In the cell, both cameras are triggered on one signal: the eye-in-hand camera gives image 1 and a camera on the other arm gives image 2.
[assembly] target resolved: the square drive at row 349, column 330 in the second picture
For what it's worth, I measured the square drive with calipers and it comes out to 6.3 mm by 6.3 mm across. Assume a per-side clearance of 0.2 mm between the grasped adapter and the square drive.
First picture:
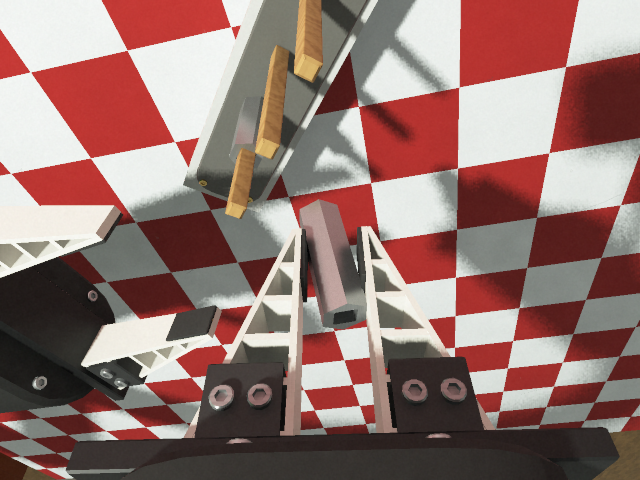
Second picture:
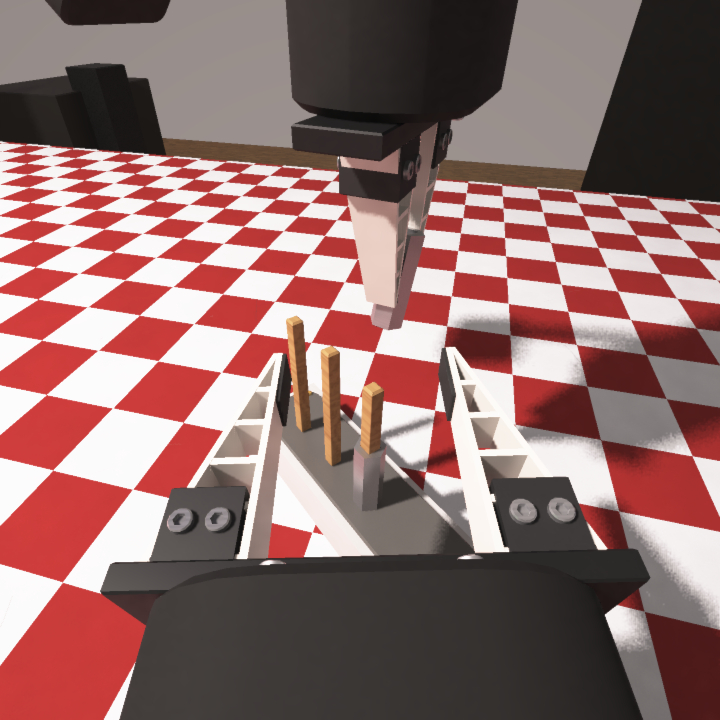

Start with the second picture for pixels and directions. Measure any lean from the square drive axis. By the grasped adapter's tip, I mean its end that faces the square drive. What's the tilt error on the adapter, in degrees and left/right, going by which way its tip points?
9° left
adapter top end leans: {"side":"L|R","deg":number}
{"side":"R","deg":9}
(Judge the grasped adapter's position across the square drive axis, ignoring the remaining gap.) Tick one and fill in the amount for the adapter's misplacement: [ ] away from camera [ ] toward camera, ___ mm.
Away from camera, 7 mm
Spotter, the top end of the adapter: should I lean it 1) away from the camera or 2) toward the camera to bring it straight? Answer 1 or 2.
2
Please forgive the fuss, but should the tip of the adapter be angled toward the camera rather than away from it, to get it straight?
No
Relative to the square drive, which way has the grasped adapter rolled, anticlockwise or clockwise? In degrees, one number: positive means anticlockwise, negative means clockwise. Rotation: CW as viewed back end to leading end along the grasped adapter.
26
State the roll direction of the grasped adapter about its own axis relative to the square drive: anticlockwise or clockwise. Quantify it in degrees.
26° anticlockwise
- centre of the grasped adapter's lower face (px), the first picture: (318, 213)
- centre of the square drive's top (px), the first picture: (267, 150)
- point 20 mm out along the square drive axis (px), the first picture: (261, 190)
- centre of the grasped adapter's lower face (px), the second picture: (385, 323)
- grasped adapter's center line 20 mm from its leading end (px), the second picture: (396, 279)
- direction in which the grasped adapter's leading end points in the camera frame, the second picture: [-0.18, 0.84, 0.51]
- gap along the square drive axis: 10 mm
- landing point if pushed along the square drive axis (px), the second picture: (384, 341)
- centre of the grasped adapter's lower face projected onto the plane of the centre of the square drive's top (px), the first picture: (317, 195)
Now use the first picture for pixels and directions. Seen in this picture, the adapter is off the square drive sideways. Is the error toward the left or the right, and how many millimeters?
Toward the right, 18 mm
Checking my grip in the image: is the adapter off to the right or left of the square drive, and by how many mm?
Right, 18 mm
